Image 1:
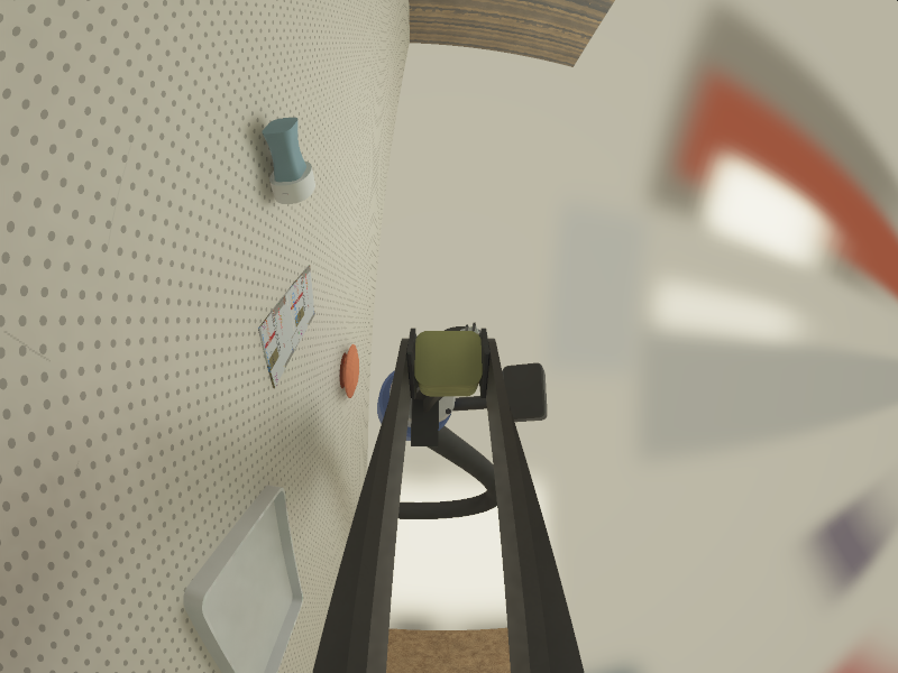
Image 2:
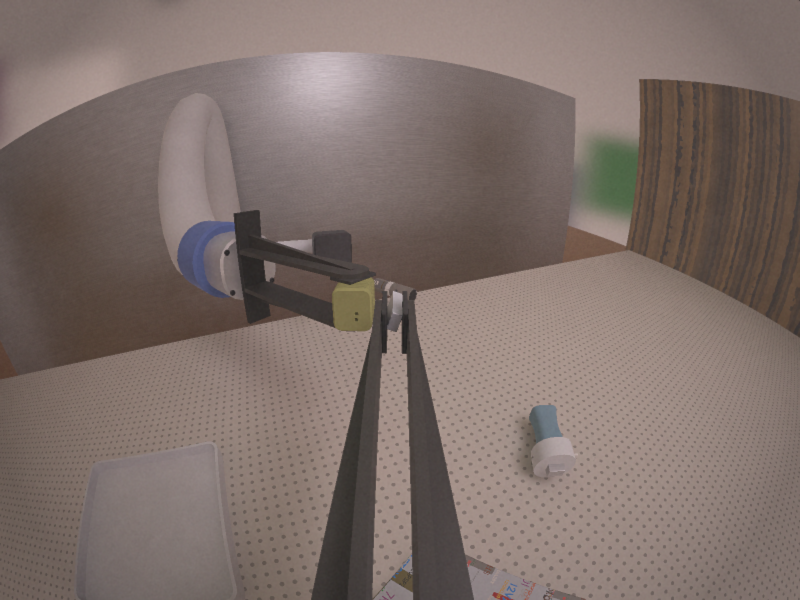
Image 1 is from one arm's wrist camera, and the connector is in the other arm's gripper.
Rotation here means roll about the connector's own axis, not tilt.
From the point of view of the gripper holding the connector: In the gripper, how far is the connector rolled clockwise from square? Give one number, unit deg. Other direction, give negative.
+19
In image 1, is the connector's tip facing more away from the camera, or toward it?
Toward
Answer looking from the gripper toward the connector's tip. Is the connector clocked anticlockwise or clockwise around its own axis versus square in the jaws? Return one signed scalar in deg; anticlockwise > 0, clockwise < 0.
-19
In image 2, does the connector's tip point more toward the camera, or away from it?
Away
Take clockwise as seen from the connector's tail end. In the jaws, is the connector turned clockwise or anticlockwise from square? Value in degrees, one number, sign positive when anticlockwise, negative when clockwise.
-19
